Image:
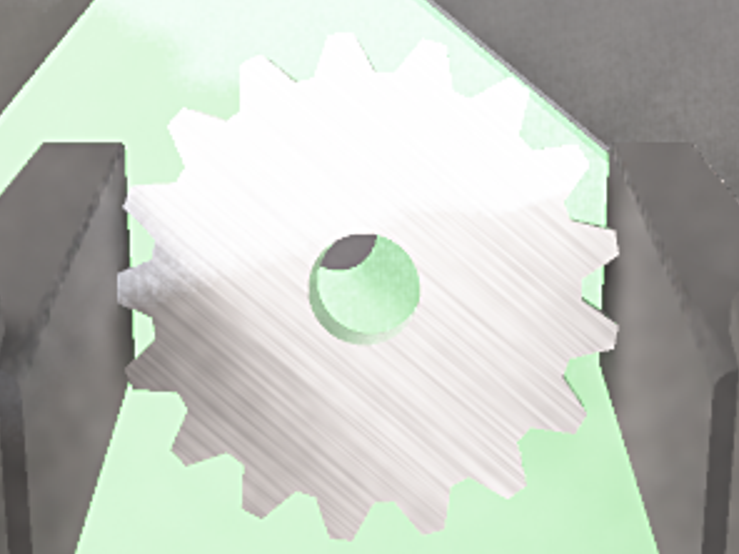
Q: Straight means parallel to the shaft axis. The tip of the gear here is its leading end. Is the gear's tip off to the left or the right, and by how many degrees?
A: The right, 3°
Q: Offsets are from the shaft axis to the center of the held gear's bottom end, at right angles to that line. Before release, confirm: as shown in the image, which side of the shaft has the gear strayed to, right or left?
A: Right
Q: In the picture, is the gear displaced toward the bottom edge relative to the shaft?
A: Yes
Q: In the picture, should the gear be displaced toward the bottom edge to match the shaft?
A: No
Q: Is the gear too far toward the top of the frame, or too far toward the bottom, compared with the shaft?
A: Too far toward the bottom
